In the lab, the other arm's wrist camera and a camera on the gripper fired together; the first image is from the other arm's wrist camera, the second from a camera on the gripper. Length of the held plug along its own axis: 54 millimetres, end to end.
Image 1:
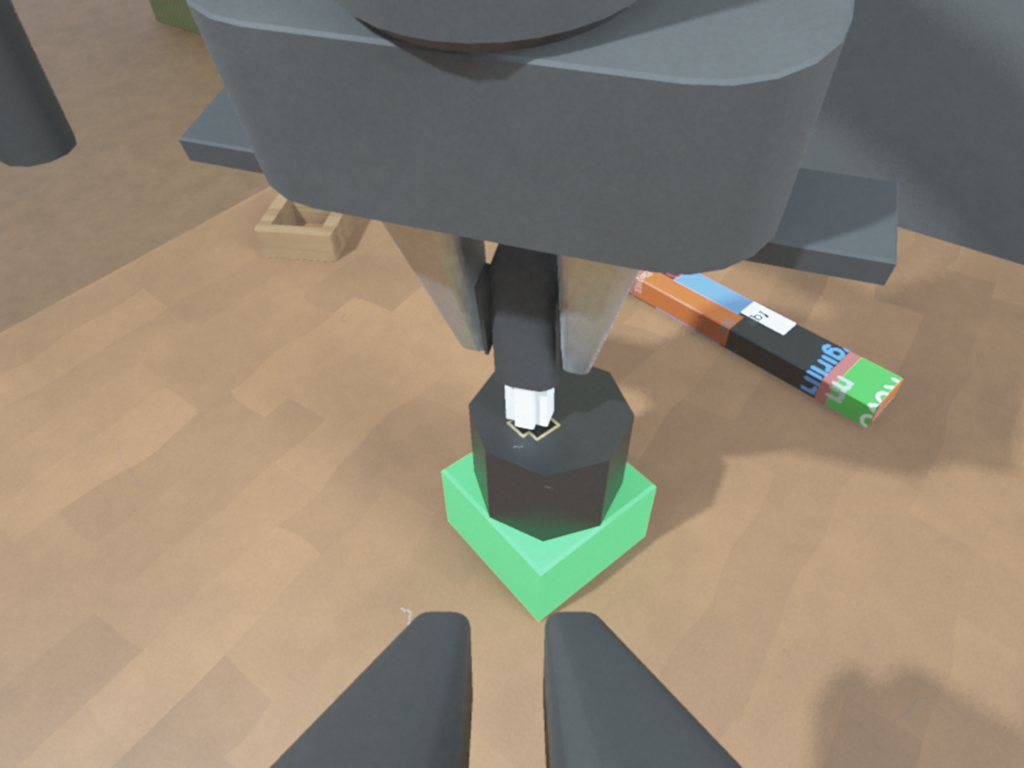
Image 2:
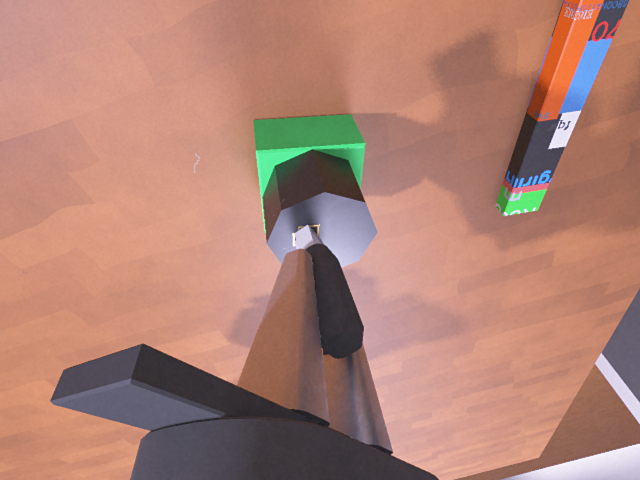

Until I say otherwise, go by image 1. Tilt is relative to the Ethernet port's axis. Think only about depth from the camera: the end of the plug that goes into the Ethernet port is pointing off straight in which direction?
Toward the camera

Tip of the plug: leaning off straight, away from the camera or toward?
Toward

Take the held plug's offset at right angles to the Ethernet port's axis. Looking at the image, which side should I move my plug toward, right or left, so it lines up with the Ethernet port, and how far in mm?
Right, 0.7 mm

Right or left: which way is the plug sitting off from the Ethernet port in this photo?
left

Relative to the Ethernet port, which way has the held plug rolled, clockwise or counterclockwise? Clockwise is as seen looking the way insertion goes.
Counterclockwise

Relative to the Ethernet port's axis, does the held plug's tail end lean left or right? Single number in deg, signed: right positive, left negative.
-1
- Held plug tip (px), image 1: [530, 414]
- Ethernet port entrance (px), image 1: [532, 418]
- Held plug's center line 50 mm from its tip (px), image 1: [527, 256]
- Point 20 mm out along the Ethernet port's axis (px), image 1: [533, 367]
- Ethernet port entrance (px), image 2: [308, 238]
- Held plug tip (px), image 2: [308, 237]
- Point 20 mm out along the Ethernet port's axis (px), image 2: [316, 274]
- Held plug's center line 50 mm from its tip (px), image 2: [339, 335]
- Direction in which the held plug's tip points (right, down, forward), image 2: [-0.21, -0.61, 0.76]
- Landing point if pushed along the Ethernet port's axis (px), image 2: [308, 236]
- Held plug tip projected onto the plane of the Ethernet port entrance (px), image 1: [530, 416]
